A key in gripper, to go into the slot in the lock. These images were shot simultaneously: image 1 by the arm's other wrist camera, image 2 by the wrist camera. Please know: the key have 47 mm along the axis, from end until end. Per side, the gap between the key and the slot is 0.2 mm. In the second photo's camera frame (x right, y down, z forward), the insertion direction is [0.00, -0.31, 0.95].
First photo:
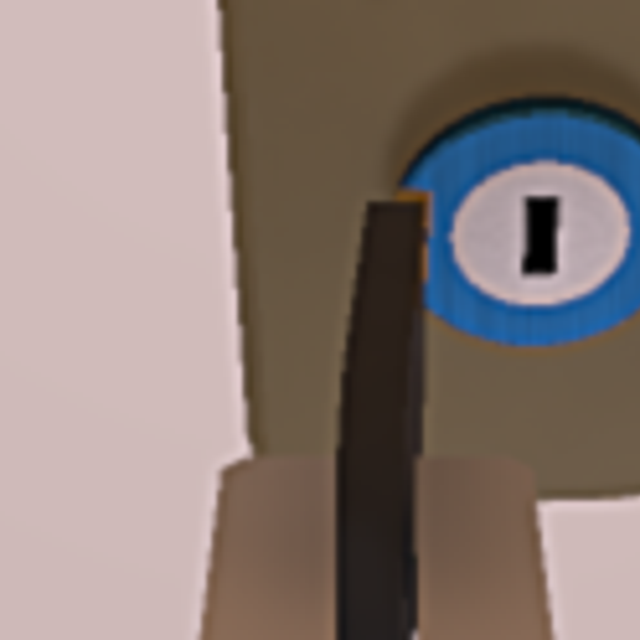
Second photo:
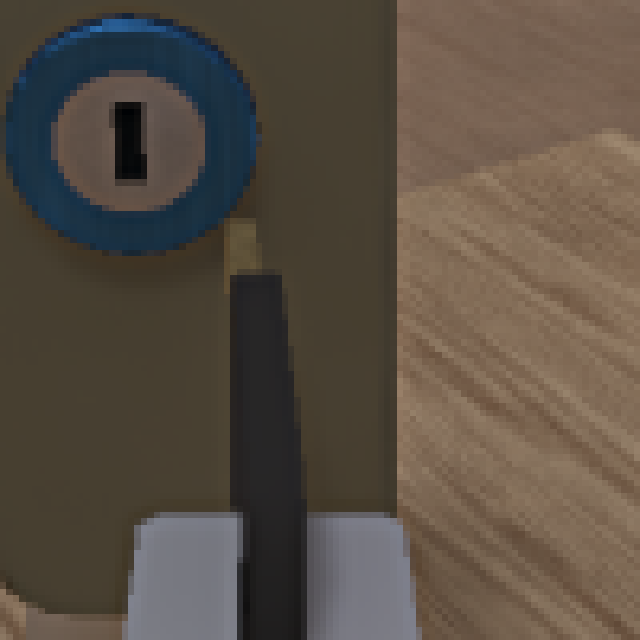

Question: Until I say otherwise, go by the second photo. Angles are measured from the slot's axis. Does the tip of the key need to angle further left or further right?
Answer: Further right
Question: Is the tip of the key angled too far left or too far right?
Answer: Too far left
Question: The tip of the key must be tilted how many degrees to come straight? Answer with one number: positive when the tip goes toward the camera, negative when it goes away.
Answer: -6°
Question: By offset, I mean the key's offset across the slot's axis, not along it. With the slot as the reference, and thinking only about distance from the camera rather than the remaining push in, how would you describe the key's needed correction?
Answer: Closer to the camera
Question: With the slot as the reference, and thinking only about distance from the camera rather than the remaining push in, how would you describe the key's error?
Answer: Further from the camera than the target
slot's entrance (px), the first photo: (540, 235)
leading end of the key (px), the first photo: (414, 202)
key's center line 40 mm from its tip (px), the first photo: (377, 558)
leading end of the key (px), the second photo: (239, 234)
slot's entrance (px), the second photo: (129, 143)
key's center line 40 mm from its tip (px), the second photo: (271, 607)
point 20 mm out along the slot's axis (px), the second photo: (107, 260)
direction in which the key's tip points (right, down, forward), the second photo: [-0.07, -0.41, 0.91]
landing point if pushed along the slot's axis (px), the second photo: (240, 209)
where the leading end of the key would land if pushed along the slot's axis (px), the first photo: (413, 166)
